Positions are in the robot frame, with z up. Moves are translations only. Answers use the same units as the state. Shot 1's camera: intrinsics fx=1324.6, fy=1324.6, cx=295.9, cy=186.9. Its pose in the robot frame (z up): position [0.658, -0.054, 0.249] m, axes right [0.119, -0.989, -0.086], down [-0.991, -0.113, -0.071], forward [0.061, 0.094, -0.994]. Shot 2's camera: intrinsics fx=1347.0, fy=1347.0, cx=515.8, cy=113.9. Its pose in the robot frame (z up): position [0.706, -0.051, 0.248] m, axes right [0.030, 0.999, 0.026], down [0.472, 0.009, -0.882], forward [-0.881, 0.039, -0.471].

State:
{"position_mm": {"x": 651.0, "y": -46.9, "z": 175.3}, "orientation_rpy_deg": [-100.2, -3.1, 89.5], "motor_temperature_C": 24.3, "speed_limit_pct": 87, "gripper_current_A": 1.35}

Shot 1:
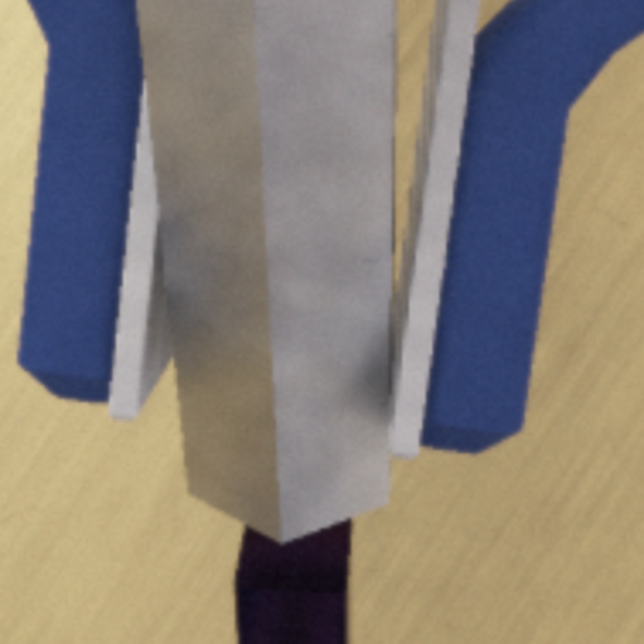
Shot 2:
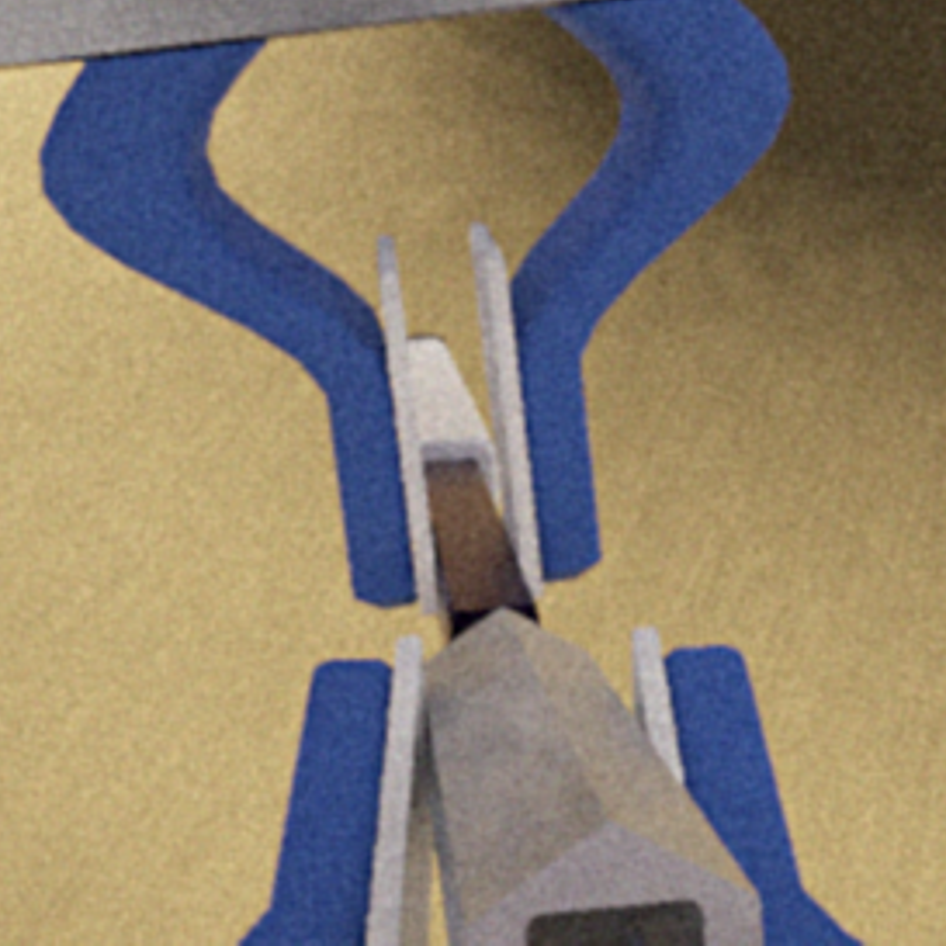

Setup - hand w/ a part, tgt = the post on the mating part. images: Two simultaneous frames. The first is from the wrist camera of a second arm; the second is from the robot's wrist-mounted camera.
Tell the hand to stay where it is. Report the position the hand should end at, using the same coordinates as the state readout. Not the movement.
{"x": 651.0, "y": -46.9, "z": 175.3}

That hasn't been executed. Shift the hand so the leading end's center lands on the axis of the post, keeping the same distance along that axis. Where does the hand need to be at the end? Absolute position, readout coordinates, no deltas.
{"x": 650.1, "y": -47.2, "z": 176.8}
